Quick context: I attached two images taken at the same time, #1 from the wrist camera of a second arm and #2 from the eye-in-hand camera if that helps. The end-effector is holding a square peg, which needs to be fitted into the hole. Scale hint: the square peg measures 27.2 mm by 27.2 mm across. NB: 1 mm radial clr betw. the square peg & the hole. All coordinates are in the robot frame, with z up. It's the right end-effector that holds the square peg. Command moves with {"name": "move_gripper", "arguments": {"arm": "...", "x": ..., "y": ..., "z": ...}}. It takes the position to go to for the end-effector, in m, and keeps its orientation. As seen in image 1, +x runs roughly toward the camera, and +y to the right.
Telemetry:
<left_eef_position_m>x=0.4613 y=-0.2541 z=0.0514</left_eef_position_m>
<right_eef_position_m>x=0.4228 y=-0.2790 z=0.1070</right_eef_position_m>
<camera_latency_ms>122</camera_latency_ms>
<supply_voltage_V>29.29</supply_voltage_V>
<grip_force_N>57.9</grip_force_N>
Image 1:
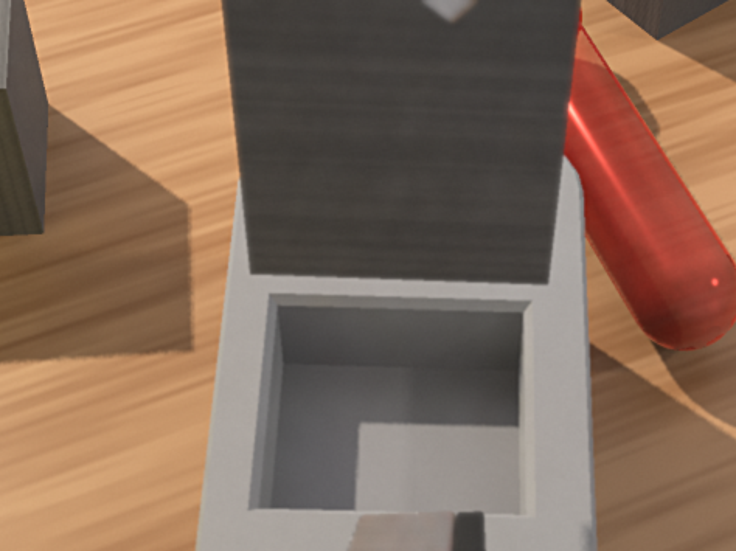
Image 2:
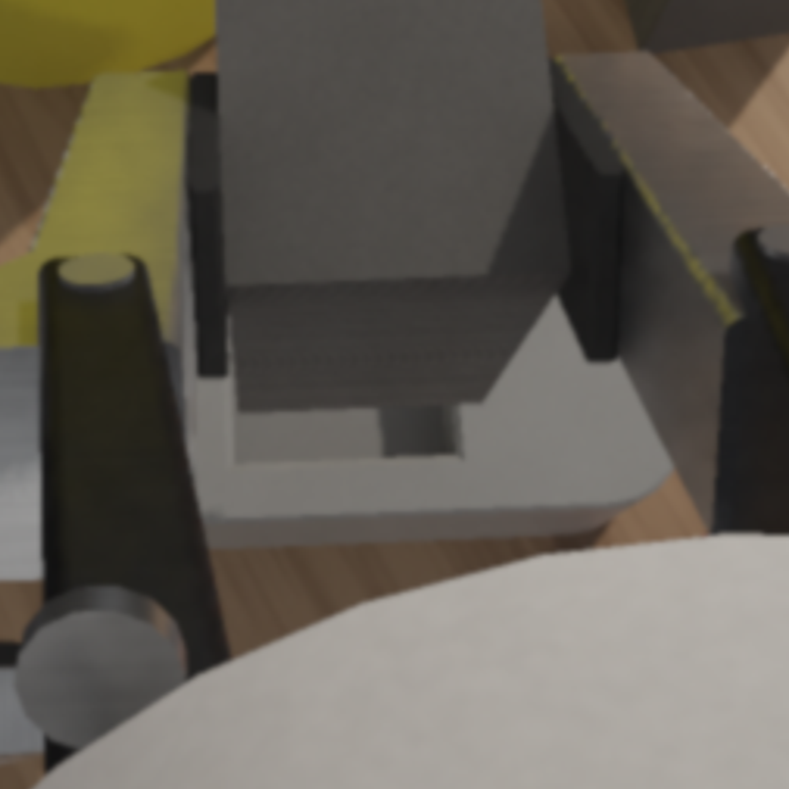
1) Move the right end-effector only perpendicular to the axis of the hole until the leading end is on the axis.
{"name": "move_gripper", "arguments": {"arm": "right", "x": 0.4228, "y": -0.2799, "z": 0.1070}}
